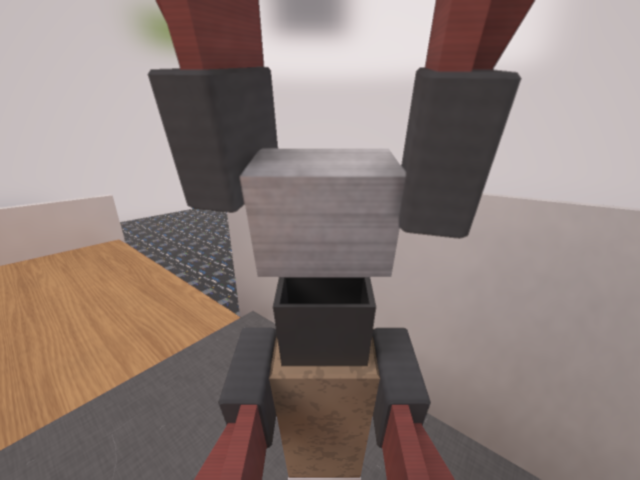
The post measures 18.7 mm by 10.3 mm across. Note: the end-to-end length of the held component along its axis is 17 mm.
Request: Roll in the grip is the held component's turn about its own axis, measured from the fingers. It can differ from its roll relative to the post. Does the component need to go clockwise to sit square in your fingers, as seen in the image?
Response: Yes

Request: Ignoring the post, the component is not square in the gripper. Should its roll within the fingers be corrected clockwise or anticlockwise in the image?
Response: Clockwise

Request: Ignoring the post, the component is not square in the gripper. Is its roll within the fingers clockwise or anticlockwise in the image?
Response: Anticlockwise
